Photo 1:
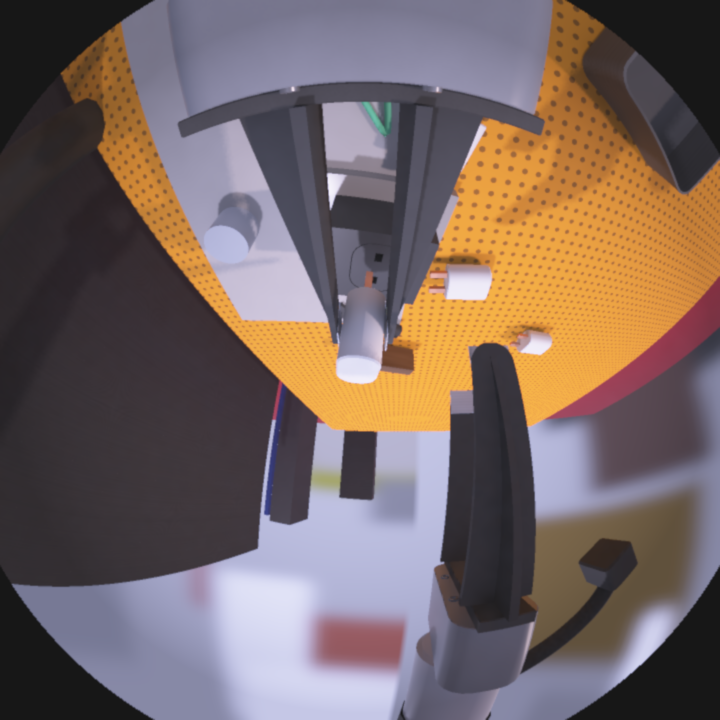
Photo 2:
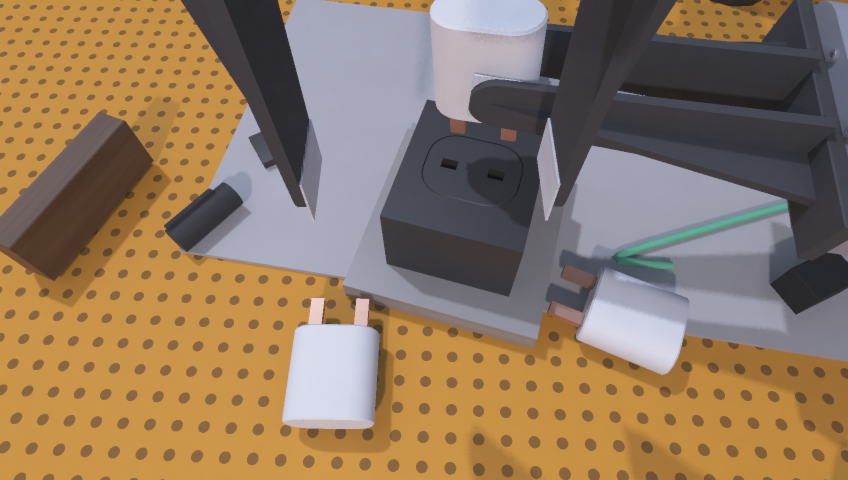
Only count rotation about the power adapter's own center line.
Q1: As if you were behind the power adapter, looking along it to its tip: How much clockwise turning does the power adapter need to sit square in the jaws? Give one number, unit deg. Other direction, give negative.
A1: -6
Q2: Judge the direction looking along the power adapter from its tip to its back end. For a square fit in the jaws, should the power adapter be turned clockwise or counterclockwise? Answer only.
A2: Clockwise
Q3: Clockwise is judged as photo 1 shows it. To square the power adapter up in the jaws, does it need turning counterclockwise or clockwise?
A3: Counterclockwise
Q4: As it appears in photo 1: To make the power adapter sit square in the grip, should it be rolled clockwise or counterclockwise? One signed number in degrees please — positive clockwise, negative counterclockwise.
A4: -6
